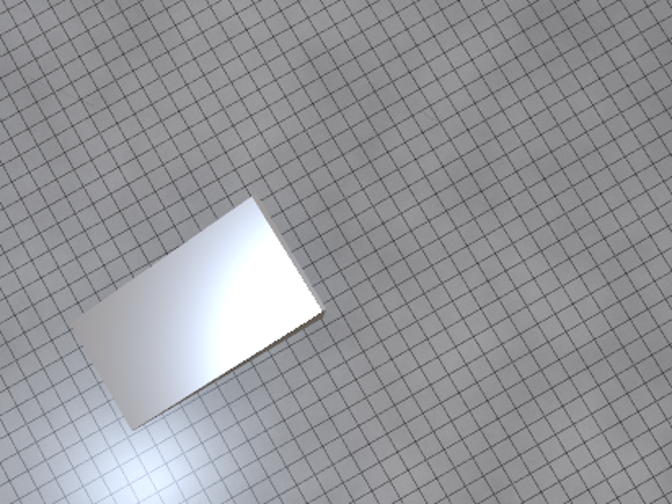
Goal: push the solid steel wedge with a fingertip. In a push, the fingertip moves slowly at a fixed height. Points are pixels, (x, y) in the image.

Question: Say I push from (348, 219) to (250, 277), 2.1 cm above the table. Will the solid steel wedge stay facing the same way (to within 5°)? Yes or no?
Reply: Yes
